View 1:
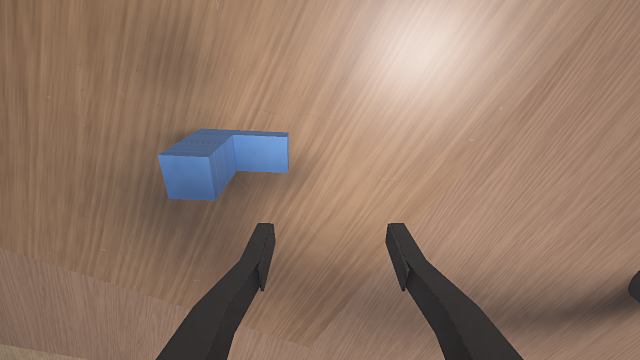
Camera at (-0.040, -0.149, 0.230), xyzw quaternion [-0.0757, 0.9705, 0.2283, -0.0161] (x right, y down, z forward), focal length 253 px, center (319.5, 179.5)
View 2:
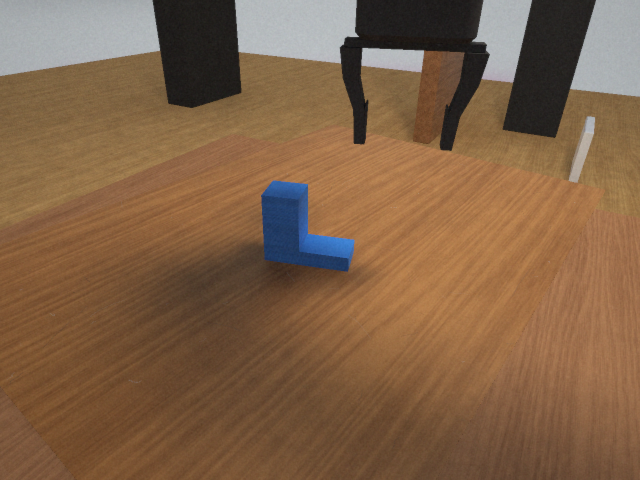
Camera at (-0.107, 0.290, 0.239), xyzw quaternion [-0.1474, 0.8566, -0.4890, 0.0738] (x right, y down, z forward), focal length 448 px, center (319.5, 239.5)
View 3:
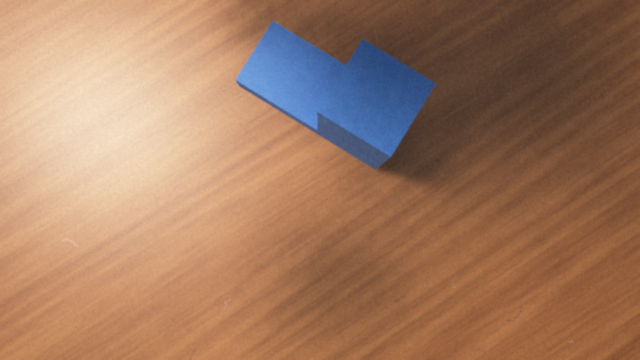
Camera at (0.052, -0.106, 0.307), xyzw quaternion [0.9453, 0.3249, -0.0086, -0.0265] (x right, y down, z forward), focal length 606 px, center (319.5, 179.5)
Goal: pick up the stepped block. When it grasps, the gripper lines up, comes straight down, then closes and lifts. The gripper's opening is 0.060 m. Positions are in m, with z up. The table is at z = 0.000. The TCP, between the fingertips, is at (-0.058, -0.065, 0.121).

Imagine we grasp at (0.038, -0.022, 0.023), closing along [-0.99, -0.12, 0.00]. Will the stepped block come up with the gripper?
No.
